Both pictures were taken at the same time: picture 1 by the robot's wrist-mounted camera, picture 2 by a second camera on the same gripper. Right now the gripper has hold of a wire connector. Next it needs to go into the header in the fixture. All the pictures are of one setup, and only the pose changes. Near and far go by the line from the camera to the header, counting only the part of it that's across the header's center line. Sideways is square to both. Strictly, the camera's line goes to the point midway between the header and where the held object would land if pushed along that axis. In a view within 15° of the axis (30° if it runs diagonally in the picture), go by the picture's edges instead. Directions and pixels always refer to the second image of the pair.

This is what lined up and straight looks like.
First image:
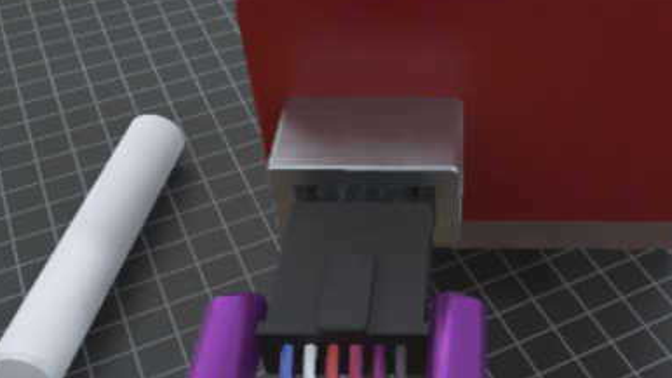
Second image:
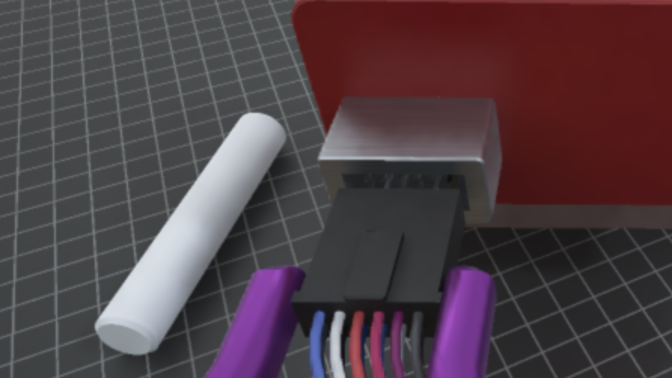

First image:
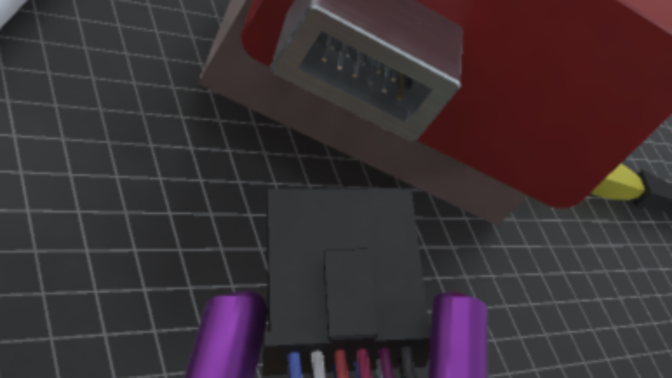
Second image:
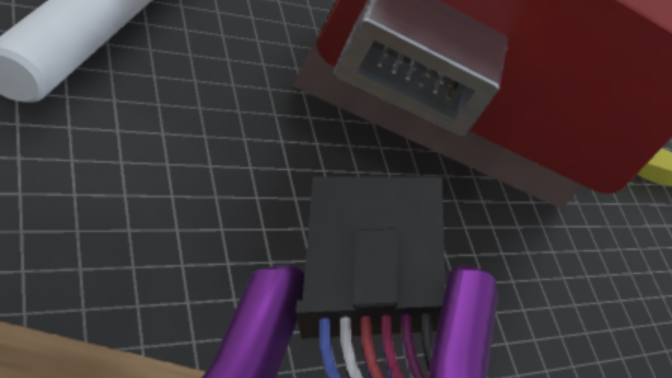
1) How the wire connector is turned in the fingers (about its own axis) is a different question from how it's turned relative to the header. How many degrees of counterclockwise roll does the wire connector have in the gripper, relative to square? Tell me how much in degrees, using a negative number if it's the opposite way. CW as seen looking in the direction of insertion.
-12
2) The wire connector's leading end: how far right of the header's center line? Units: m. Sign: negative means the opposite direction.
0.000
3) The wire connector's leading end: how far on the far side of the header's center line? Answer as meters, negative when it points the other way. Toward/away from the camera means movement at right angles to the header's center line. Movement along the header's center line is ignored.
0.002
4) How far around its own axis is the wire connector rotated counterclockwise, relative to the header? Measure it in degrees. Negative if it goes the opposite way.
22
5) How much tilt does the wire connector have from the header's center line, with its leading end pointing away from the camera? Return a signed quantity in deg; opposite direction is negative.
-7
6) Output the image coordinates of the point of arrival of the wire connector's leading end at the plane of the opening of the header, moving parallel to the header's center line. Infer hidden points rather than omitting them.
(411, 90)
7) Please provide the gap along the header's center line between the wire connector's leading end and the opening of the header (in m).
0.029

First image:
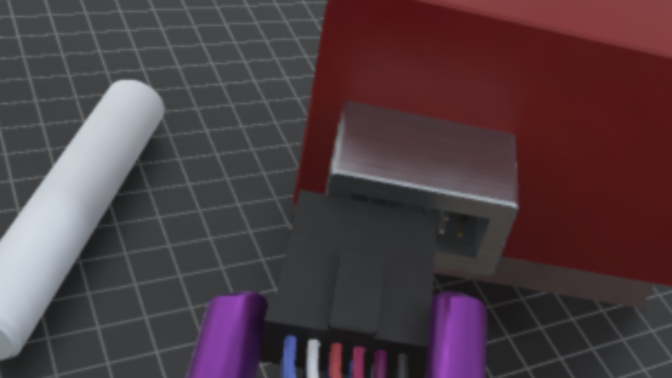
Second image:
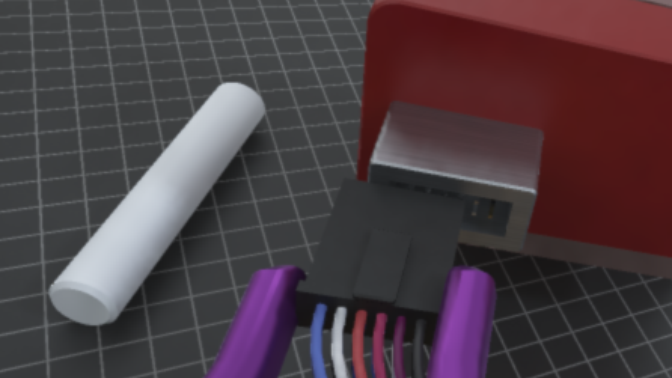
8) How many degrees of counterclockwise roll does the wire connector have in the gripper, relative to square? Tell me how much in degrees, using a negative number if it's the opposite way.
-15
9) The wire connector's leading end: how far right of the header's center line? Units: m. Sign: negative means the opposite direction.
-0.008
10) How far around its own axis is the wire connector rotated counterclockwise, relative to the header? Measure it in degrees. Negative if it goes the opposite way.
-1
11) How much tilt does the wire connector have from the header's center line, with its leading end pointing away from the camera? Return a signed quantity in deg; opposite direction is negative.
-1
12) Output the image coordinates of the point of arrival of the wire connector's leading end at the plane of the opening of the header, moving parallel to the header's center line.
(404, 203)
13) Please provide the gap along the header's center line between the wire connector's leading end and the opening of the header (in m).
0.000
